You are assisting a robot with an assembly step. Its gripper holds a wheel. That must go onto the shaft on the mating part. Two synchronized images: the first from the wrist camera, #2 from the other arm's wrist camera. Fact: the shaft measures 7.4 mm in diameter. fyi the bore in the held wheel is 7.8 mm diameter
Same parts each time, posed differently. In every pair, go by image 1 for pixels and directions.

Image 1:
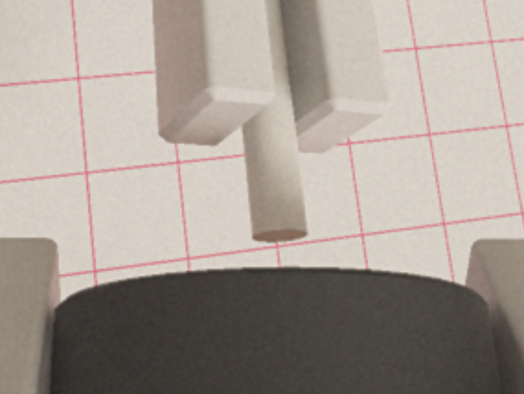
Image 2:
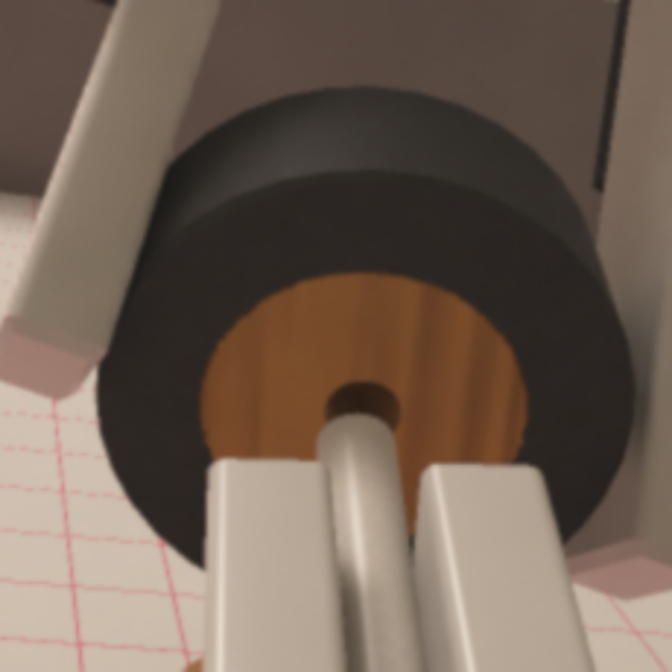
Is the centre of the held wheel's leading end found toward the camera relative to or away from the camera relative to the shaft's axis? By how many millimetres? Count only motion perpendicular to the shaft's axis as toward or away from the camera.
away, 1.9 mm
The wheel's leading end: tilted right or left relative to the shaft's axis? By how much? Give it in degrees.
right, 3°
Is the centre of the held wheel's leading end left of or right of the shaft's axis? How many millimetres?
left, 2.7 mm
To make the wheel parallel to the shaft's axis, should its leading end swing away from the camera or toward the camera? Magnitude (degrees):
0°
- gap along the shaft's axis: 8.4 mm

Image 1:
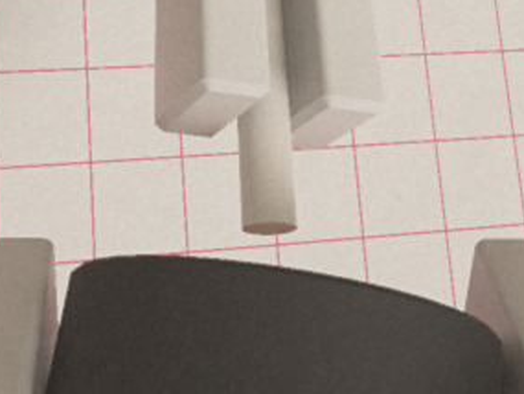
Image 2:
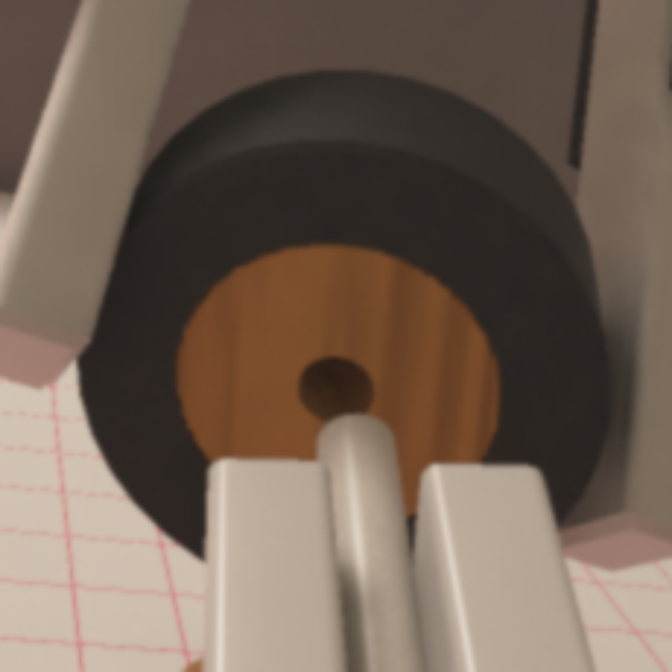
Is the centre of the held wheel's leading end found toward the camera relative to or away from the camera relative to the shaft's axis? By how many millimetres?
away, 1.6 mm
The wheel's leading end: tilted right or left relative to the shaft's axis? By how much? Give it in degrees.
right, 9°
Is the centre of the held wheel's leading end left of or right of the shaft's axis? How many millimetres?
right, 0.5 mm
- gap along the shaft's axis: 9.6 mm

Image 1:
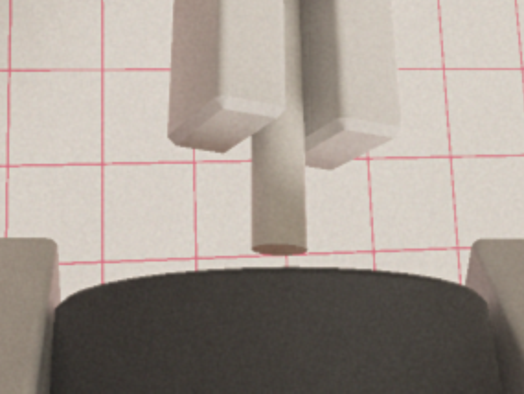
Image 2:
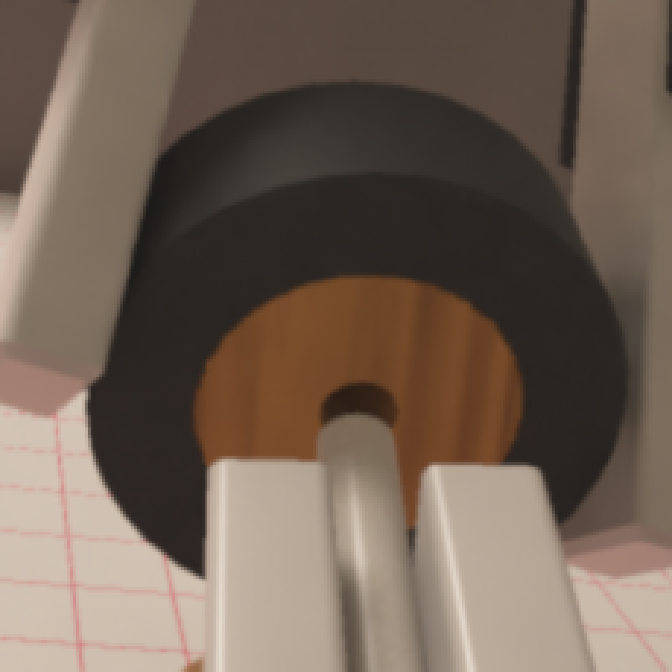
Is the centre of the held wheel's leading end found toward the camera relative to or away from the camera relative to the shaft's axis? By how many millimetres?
away, 1.2 mm
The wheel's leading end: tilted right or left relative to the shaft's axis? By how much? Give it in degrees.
left, 3°
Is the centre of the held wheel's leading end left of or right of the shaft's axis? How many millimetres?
left, 1.7 mm
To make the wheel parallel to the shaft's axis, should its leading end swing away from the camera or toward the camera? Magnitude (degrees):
0°
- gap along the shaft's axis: 7.0 mm
